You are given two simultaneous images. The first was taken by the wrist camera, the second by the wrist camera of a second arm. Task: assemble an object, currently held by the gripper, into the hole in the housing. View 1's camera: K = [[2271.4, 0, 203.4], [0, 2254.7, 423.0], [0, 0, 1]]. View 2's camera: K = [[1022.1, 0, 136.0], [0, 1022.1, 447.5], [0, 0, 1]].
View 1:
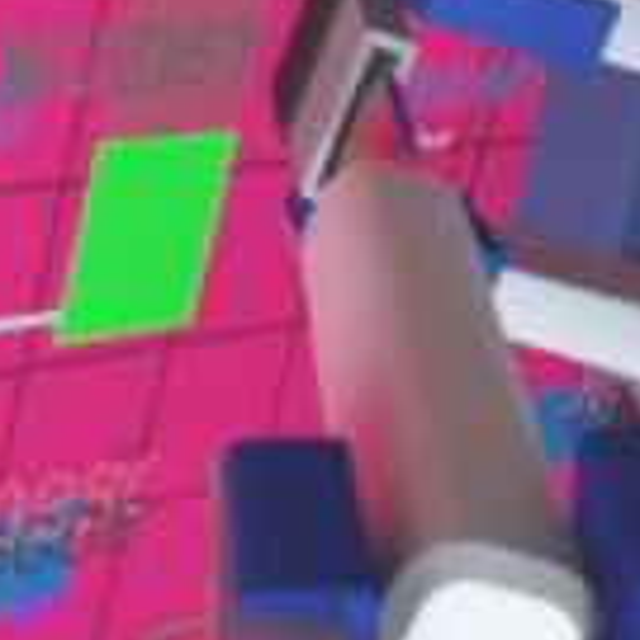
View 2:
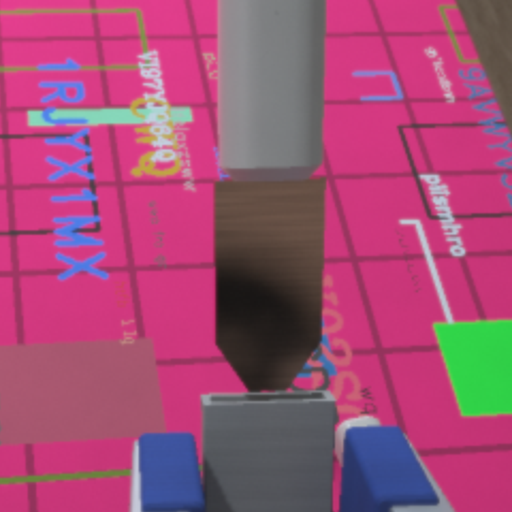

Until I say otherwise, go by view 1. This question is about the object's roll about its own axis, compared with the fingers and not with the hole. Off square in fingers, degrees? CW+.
+21°
